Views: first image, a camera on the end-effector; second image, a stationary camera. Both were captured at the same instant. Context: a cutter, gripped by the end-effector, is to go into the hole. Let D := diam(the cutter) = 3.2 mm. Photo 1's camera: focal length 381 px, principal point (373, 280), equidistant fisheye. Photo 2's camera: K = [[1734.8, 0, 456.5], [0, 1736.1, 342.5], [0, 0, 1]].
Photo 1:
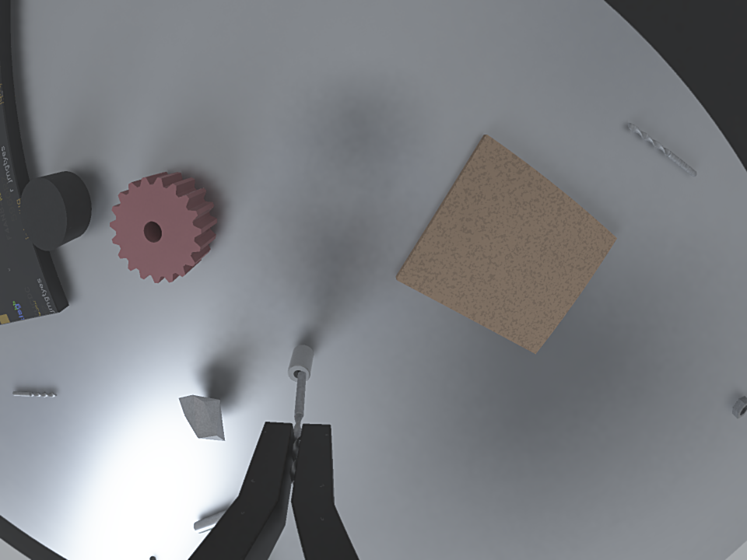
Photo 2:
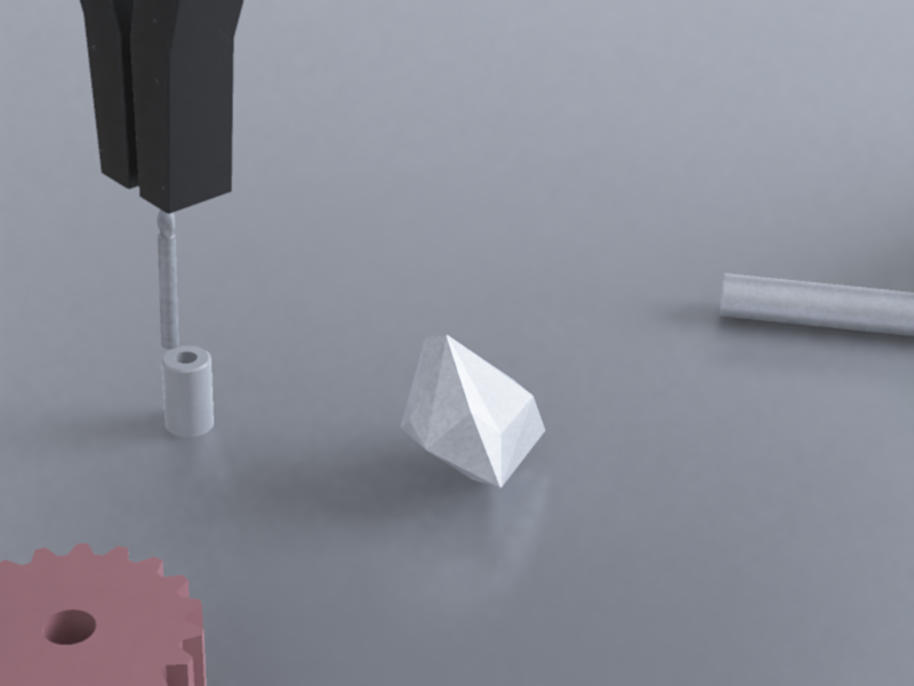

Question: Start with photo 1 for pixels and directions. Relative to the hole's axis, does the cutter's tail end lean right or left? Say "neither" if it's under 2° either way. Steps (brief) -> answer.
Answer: Leading end at (302, 373)
30 mm back along its center line: (297, 431)
If it were straight, that would be at (291, 427)
The difference has a component of 7.1 px right
At about 3.11 px/mm, that's 7.1 / 3.11 = 2.3 mm
Its tail end leans asin(2.3 / 30) = 4° that way, so its leading end points left
Answer: right

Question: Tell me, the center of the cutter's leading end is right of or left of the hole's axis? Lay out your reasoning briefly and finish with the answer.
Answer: Leading end at (302, 373), hole at (298, 374)
Gap along the axis ≈ 2.5 mm
Pushed straight in, it lands at (302, 370)
Its miss has a component of 3.2 px right
Scale that way ≈ 2.55 px/mm
Offset = 3.2 / 2.55 = 1.3 mm
Answer: right

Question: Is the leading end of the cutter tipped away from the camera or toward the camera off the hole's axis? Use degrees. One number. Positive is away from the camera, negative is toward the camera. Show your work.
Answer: Leading end at (302, 373)
30 mm back along its center line: (297, 431)
If it were straight, that would be at (291, 427)
The difference has a component of 3.1 px away from the camera
At about 2.13 px/mm, that's 3.1 / 2.13 = 1.5 mm
Its tail end leans asin(1.5 / 30) = 3° that way, so its leading end points toward the camera
Answer: -3

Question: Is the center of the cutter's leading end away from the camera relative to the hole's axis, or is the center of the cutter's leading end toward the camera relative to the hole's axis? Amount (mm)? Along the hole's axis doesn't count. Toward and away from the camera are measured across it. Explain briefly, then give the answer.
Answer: Photo 1: leading end at (302, 373), hole at (298, 374)
Photo 2: leading end at (170, 346), hole at (186, 357)
Let g be the gap along the axis, d the offset away from photo 1's camera, and s the offset to the right in photo 1
s ≈ 1.3 mm
In photo 1 it looks -0.5 mm out along the axis: 0.6 g + 0.8 d - 0.01 s = -0.5
In photo 2 it looks -2.9 mm across the axis (right is positive): 0.93 d - 0.36 s = -2.9
Solving: g = 2.7 mm, d = -2.6 mm
Answer: toward, 2.6 mm
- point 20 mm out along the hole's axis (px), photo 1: (291, 407)
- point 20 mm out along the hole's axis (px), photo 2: (181, 264)
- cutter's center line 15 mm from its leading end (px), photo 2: (167, 272)
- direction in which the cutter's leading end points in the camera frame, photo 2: [-0.05, 0.89, 0.45]
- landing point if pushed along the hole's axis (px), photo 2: (170, 357)

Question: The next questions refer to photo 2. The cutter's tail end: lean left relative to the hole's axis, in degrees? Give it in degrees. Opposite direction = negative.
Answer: -1
